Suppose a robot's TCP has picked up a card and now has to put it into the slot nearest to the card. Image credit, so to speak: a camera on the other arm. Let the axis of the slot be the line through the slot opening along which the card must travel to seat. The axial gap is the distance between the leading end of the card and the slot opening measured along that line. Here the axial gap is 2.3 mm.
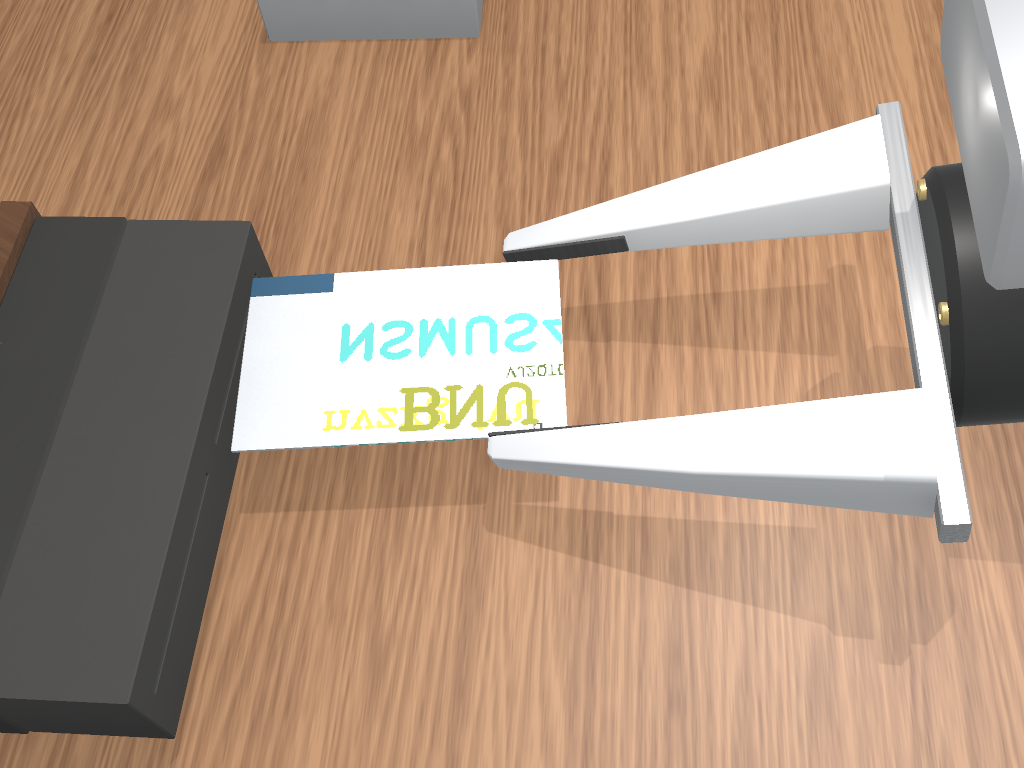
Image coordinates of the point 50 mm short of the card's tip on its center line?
(427, 350)
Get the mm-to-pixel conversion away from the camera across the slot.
1.3
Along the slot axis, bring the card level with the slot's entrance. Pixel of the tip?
(233, 361)
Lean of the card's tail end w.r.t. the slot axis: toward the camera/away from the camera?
away
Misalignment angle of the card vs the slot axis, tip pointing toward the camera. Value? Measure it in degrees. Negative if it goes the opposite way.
1.7
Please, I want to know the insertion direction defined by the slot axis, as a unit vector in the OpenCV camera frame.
[-1.00, -0.02, 0.08]
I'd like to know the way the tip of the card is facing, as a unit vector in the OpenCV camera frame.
[-1.00, 0.06, 0.05]
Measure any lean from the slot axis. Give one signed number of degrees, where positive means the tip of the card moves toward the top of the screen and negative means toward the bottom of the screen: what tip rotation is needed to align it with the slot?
4.5
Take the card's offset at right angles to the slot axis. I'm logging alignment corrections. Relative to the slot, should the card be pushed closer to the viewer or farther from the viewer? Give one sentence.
It should be pushed farther from the viewer.
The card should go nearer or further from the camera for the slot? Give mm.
Further, 2.2 mm.
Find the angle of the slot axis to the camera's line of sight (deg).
70.5°
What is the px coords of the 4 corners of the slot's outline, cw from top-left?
(255, 273), (256, 277), (216, 441), (214, 438)
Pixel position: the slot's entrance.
(236, 353)
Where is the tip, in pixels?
(242, 361)
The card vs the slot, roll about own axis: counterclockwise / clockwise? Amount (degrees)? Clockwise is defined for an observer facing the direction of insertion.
counterclockwise, 2.4°
